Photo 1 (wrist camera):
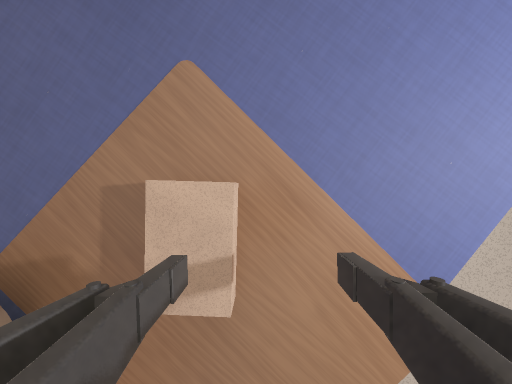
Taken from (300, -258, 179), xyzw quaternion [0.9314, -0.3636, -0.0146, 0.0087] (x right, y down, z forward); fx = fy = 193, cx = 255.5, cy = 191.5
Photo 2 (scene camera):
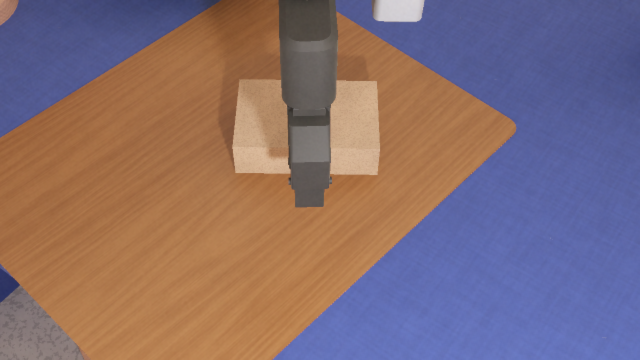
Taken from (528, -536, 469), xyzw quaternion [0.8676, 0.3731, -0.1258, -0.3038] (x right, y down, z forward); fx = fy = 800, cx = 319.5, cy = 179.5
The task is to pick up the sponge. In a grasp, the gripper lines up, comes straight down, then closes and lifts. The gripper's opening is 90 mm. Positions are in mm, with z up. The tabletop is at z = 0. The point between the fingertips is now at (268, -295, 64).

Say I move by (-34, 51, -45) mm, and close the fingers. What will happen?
It's held firmly, and lifts cleanly.

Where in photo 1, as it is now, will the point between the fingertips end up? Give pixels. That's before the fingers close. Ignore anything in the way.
(190, 228)

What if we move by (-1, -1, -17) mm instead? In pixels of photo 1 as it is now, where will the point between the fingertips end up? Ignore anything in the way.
(261, 259)

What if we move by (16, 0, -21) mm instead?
(277, 241)

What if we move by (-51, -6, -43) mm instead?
(220, 292)

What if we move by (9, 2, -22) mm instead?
(269, 245)
